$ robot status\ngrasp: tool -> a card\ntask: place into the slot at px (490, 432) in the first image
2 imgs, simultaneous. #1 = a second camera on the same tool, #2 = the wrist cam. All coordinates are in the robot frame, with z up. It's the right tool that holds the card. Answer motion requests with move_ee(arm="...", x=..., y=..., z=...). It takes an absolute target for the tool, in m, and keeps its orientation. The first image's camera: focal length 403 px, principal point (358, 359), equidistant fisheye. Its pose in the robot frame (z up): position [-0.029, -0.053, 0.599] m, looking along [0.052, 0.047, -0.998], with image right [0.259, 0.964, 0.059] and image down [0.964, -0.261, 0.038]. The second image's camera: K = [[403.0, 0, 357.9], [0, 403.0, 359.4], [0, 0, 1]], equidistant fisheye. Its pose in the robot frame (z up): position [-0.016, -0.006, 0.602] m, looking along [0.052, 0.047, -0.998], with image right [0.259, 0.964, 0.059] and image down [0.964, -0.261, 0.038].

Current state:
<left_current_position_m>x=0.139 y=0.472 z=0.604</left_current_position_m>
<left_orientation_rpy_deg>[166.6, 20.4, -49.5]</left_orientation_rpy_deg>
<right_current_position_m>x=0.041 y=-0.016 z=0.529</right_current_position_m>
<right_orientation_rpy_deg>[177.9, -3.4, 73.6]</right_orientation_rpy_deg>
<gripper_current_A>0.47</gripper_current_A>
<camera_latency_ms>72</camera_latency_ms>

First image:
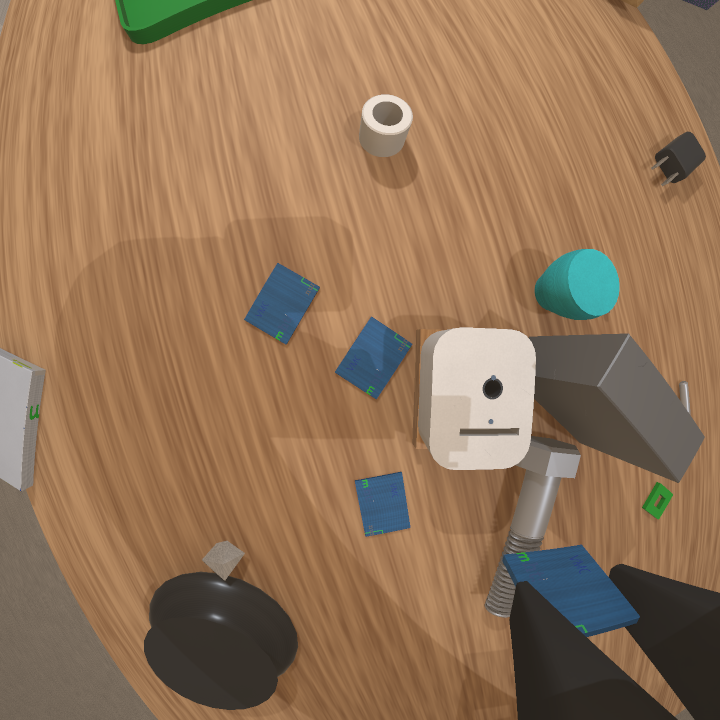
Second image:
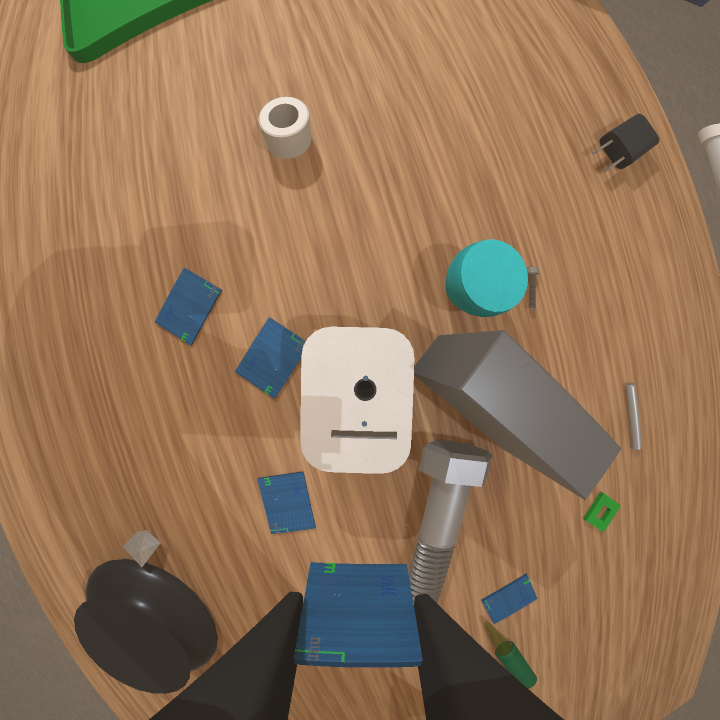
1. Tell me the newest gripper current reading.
0.47 A
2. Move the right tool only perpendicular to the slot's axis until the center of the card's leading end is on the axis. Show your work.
Now at x=0.041 y=-0.016 z=0.529
Move by x=-0.020 y=0.006 z=0.000
x: 0.041 - 0.020 = 0.021
y: -0.016 + 0.006 = -0.010
z: 0.529 + 0.000 = 0.529
So: move_ee(arm="right", x=0.021, y=-0.010, z=0.529)
